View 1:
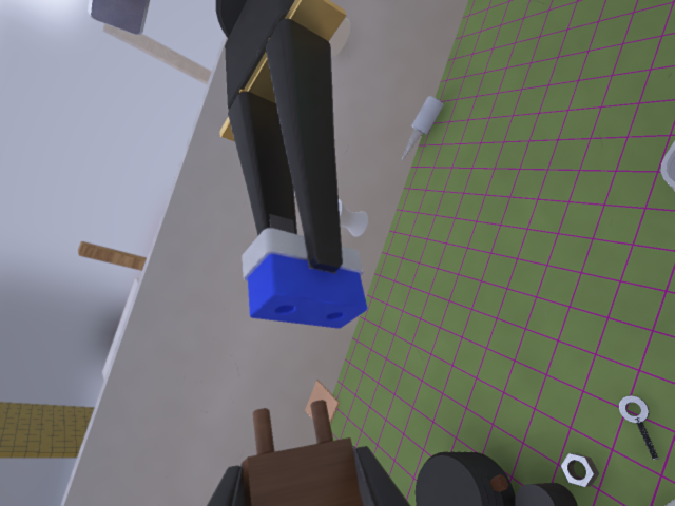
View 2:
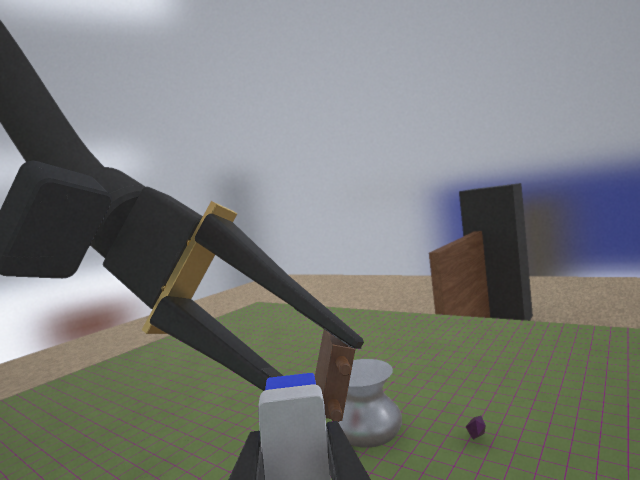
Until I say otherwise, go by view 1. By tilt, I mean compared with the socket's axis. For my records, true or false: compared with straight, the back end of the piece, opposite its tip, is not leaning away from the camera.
False
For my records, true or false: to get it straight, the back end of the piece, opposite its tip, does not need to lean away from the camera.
True
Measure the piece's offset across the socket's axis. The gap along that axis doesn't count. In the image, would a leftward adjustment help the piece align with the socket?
No
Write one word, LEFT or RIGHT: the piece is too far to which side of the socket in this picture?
LEFT
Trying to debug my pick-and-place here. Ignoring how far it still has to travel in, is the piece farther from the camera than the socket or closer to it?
Farther
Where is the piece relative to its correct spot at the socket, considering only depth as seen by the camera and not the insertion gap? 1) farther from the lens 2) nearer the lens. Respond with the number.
1
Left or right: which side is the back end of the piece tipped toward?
Right
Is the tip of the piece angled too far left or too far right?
Too far left
